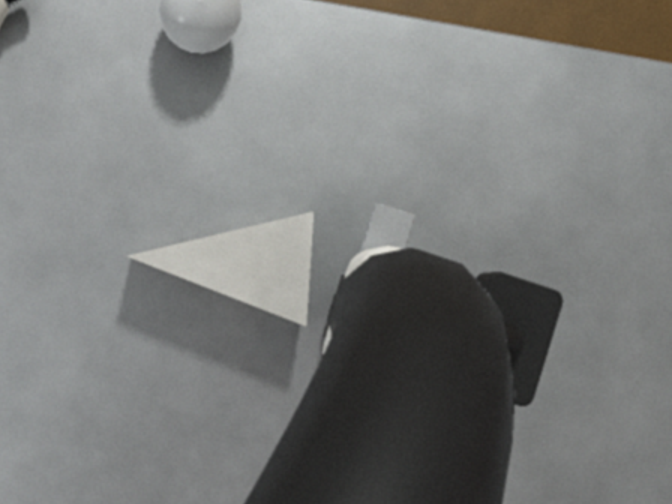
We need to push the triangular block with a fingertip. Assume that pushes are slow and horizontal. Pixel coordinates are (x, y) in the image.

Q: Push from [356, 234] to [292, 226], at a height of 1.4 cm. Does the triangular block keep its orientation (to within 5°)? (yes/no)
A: no
